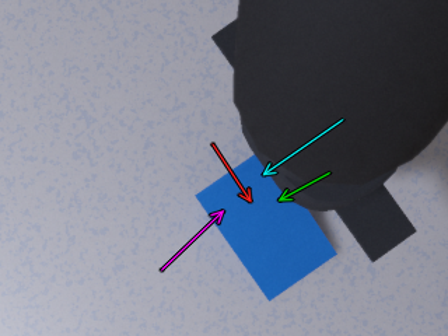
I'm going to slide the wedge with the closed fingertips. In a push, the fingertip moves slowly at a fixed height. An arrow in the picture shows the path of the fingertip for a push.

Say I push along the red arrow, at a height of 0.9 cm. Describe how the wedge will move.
It slides along with almost no turn.
